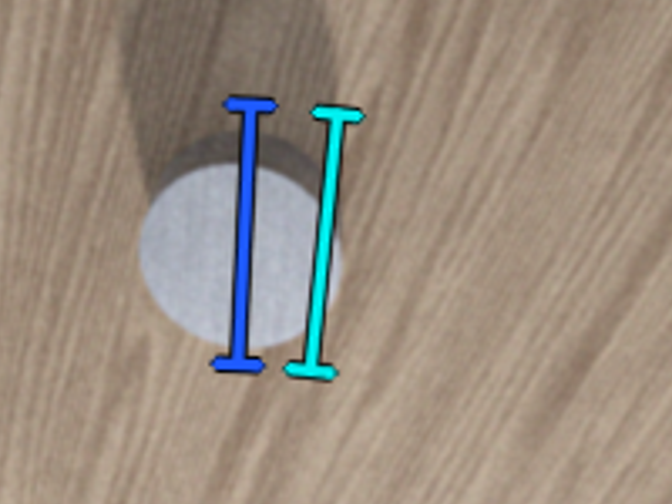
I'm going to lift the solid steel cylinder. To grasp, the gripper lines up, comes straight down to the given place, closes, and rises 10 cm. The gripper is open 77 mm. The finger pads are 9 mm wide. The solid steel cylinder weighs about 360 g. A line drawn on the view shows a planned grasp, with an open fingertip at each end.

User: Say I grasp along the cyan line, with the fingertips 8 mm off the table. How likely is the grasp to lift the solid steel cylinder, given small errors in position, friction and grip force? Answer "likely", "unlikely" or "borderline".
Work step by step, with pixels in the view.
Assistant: Open fingertips: (310, 370) and (337, 114)
Way in: clear.
The fingers overlap it by 14 mm from their tips.
They meet a corner or a slope.
That's too steep for friction to hold.
Answer: unlikely
